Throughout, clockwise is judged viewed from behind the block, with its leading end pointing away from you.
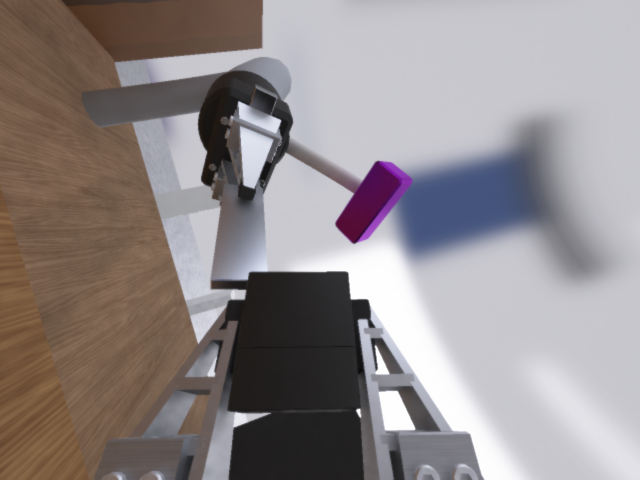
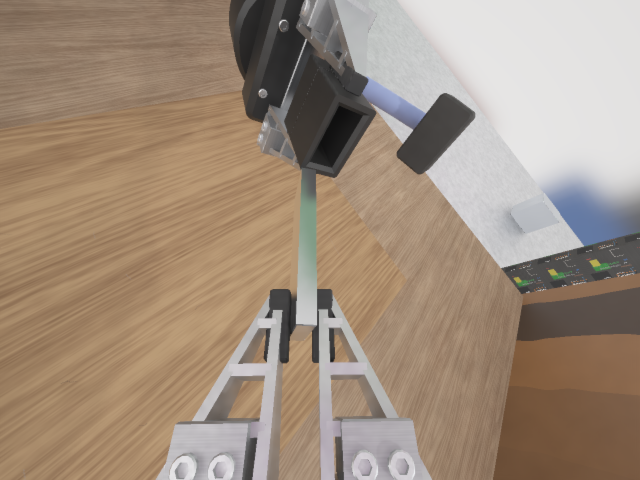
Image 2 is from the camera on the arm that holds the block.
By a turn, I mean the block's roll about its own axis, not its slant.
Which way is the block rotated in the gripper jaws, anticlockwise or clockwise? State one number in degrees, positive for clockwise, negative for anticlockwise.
12
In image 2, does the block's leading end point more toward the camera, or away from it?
away
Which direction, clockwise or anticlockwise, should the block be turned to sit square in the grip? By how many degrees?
anticlockwise, 12 degrees
